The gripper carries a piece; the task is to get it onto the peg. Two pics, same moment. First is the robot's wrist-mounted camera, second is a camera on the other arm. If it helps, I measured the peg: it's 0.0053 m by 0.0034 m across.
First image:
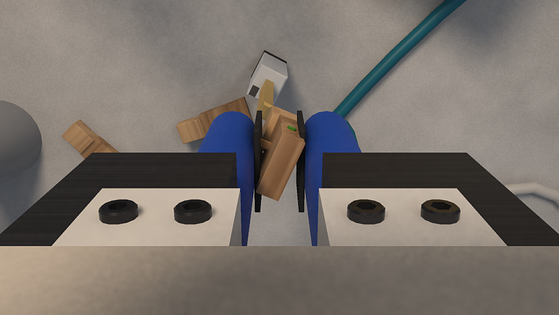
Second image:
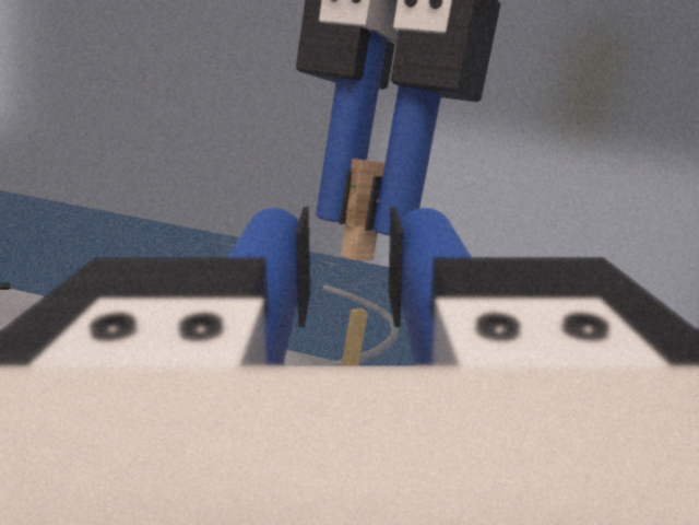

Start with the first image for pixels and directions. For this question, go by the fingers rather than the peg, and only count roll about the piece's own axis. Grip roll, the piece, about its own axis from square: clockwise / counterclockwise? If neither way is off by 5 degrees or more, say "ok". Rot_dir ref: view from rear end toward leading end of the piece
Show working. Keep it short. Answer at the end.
Across its leading end, its midline runs from [265, 120] to [291, 131]
Square in the fingers, that would run from [264, 126] to [292, 125]
So it's rolled about 24° clockwise
=> clockwise

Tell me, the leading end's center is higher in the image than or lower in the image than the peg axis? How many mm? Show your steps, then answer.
Leading end at [278, 126], peg at [264, 111]
Gap along the axis ≈ 18.2 mm
Pushed straight on, it lands at [278, 110]
Its miss has a component of 0.8 px up in the image
Scale that way ≈ 3.16 px/mm
Offset = 0.8 / 3.16 = 0.3 mm
=> higher, 0.3 mm
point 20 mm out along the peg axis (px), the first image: [262, 128]
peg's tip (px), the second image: [359, 309]
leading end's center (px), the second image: [357, 258]
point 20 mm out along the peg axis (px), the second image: [368, 256]
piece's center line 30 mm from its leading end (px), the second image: [370, 174]
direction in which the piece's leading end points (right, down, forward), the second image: [-0.15, 0.97, 0.21]
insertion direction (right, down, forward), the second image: [-0.16, 0.96, 0.22]
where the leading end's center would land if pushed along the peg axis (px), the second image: [348, 306]

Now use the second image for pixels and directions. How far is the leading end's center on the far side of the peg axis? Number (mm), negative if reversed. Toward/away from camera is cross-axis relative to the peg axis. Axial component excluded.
1.5
